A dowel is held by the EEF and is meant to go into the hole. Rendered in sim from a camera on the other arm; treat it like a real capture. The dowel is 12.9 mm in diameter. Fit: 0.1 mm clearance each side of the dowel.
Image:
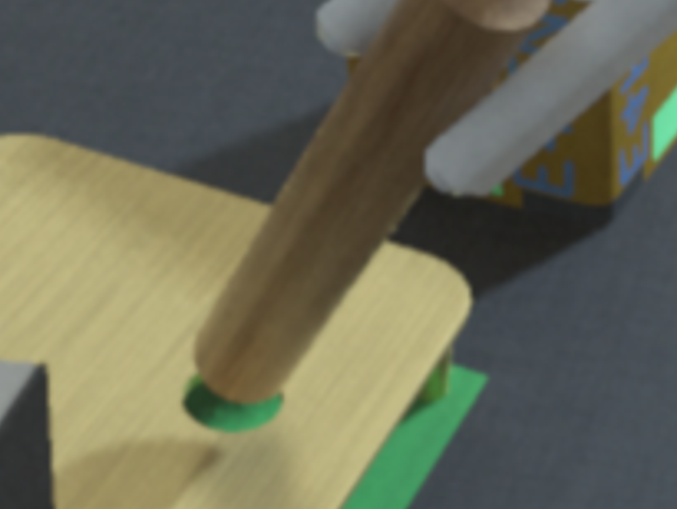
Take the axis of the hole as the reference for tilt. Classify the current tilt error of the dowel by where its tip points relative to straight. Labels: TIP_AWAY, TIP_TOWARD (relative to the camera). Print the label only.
TIP_AWAY
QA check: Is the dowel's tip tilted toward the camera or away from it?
The tip is tilted 22.0° away from the camera.
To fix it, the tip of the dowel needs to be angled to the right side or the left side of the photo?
It needs to be angled to the right side.
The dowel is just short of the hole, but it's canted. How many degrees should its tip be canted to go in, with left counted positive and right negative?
-16.0°
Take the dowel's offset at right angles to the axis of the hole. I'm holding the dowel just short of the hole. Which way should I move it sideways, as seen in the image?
Left.
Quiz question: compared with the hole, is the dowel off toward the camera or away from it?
Toward it
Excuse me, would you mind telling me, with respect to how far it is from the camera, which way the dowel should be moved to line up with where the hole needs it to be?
Farther from the camera
